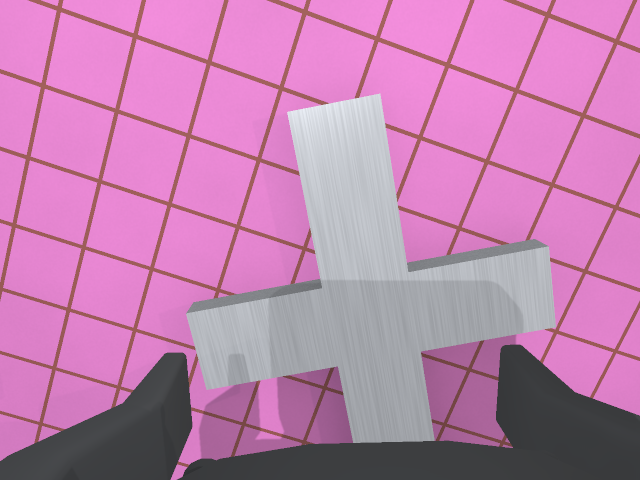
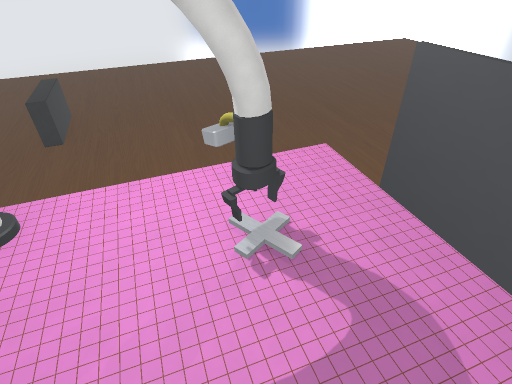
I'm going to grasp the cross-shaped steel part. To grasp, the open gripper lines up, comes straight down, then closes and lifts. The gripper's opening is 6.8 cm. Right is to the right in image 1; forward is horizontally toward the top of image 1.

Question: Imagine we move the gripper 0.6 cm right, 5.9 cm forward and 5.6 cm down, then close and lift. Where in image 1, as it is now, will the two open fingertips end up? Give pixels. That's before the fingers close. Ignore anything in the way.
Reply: (242, 119) and (467, 115)

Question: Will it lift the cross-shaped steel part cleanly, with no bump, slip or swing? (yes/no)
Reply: no

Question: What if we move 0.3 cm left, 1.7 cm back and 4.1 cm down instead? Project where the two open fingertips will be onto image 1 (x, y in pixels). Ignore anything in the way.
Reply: (216, 373) and (437, 368)

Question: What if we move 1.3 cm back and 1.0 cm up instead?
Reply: (182, 474) and (513, 466)

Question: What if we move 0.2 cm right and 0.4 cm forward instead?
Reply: (198, 374) and (509, 367)
